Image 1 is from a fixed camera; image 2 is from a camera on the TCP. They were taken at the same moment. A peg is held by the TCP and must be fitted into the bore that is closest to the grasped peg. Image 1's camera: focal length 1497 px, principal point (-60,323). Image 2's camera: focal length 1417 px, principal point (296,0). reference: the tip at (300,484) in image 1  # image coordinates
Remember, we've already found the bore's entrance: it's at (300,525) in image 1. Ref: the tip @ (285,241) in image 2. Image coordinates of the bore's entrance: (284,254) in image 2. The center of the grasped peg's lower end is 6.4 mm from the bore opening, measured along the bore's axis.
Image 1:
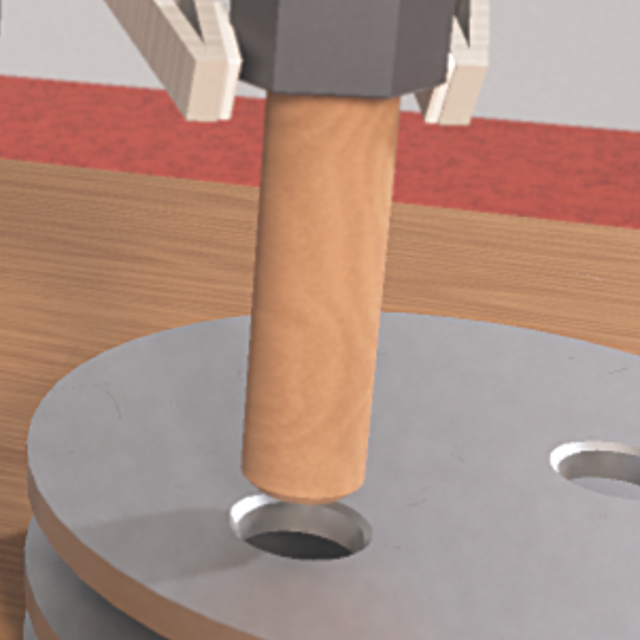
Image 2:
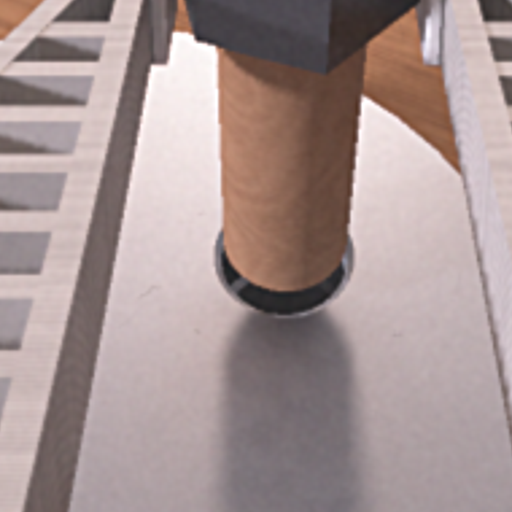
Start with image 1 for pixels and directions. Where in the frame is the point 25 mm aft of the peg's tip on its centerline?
(313,331)

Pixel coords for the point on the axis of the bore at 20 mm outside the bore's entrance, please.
(311,407)

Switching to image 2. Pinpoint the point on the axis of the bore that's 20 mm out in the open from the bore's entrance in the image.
(286,181)

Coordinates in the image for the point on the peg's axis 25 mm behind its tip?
(288,150)

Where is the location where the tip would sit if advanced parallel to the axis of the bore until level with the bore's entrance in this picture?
(284,263)

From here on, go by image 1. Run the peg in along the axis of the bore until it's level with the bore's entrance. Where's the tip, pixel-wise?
(297,520)

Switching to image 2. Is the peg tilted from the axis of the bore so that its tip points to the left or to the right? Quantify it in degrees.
0°

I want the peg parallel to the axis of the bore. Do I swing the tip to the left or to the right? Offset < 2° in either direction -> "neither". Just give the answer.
neither

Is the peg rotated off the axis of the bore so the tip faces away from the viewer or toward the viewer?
away
